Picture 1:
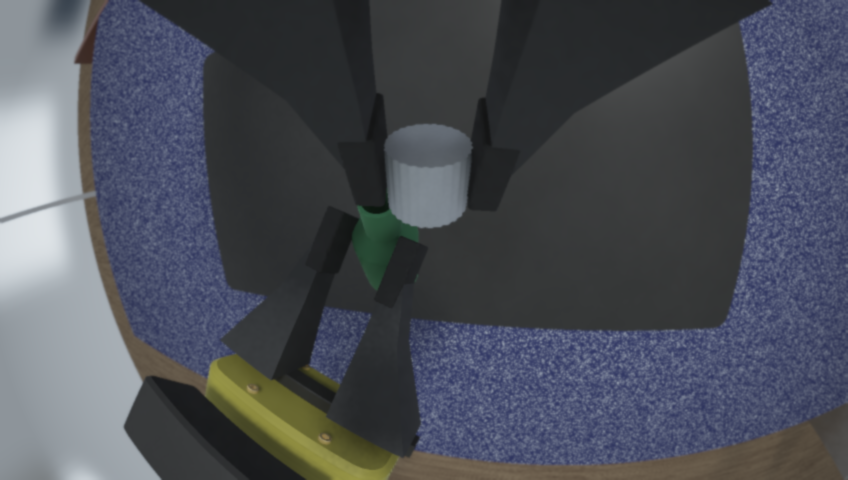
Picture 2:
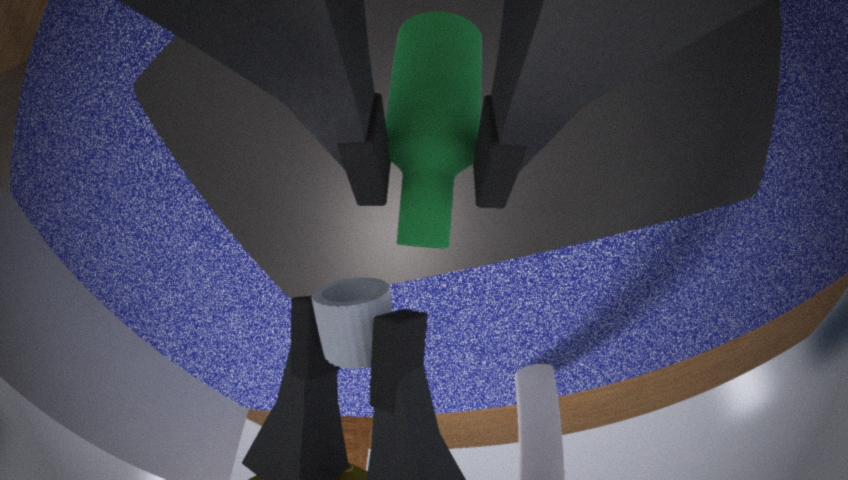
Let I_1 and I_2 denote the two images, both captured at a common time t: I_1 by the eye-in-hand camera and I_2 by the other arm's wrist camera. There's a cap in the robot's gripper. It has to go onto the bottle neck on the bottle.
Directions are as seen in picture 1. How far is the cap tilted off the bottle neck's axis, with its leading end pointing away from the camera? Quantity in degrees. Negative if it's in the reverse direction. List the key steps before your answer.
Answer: Leading end at (427, 200)
10 mm back along its center line: (427, 170)
If it were straight, that would be at (428, 178)
The difference has a component of 9.4 px away from the camera
At about 3.18 px/mm, that's 9.4 / 3.18 = 3.0 mm
Its tail end leans asin(3.0 / 10) = 17° that way, so its leading end points towards the camera
=> -17

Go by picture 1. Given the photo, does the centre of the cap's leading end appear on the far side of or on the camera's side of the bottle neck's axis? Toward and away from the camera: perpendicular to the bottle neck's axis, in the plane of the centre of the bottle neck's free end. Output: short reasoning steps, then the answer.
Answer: Picture 1: leading end at (427, 200), bottle neck at (377, 198)
Picture 2: leading end at (350, 290), bottle neck at (422, 246)
Let g be the gap along the axis, d the offset away from picture 1's camera, and s the offset to the right in picture 1
s ≈ 14.8 mm
In picture 1 it looks -3.1 mm out along the axis: 0.56 g + 0.82 d - 0.11 s = -3.1
In picture 2 it looks 13.3 mm out along the axis: 1.0 g + 0.02 d + 0.01 s = 13.3
Solving: g = 13.4 mm, d = -10.9 mm
=> Camera's side

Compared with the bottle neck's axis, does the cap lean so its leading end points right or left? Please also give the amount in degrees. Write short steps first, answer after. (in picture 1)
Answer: Leading end at (427, 200)
10 mm back along its center line: (427, 170)
If it were straight, that would be at (428, 178)
The difference has a component of 0.7 px right
At about 3.99 px/mm, that's 0.7 / 3.99 = 0.2 mm
Its tail end leans asin(0.2 / 10) = 1° that way, so its leading end points left
=> Left, 1 deg

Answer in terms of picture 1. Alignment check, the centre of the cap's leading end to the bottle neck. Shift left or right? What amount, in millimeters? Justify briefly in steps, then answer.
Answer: Leading end at (427, 200), bottle neck at (377, 198)
Gap along the axis ≈ 13.3 mm
Pushed straight on, it lands at (426, 223)
Its miss has a component of 46.7 px right
Scale that way ≈ 3.16 px/mm
Offset = 46.7 / 3.16 = 14.8 mm
=> Left, 14.8 mm
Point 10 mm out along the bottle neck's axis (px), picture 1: (373, 180)
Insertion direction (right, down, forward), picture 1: [-0.02, 0.43, 0.90]
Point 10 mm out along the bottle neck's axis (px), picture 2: (419, 284)
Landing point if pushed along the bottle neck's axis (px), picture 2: (354, 240)
